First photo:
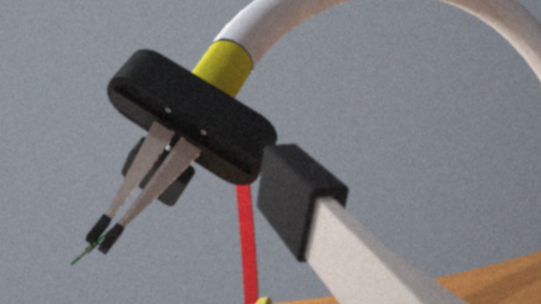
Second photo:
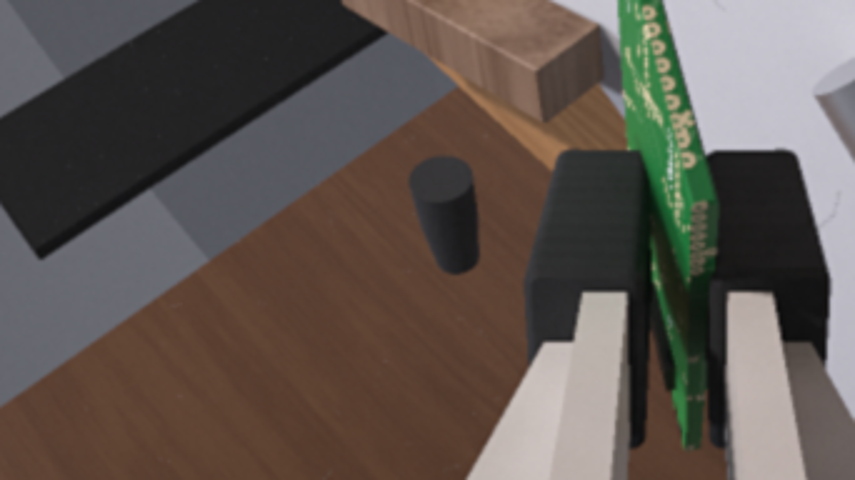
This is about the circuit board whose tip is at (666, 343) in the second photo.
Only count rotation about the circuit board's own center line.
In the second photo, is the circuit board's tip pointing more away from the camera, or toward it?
away

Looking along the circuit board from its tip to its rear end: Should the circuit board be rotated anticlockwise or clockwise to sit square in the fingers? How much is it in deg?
13° anticlockwise
